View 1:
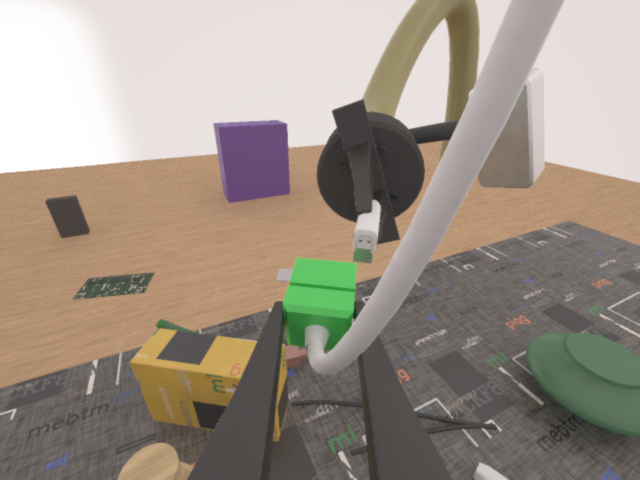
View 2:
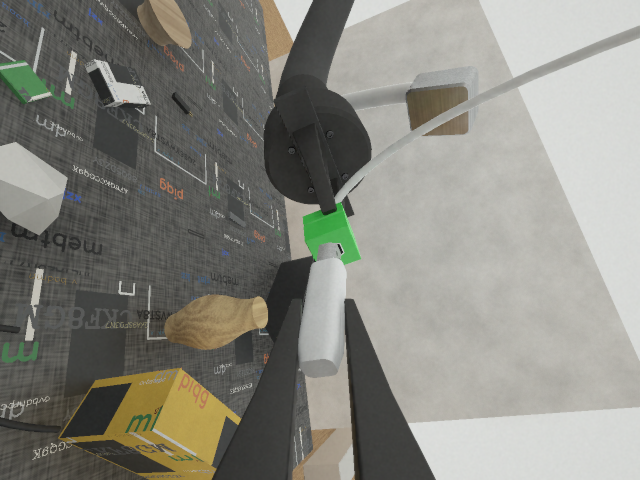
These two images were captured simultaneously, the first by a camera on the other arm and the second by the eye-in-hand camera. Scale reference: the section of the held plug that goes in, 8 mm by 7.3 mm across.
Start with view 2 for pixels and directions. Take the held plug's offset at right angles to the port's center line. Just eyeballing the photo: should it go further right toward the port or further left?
It should go further right.
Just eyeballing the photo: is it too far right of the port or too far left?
It's too far left.
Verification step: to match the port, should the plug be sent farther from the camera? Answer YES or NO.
YES
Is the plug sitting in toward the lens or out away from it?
in
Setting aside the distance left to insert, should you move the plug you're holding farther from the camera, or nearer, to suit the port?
Farther
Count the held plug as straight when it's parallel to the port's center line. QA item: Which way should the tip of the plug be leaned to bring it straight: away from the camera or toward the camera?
The tip should be leaned 2° toward the camera.
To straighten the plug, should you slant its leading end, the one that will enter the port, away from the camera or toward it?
toward
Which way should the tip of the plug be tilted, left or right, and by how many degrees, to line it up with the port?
Left, 10 degrees
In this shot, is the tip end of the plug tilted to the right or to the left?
It's tilted to the right.
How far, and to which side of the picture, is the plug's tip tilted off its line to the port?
10° to the right
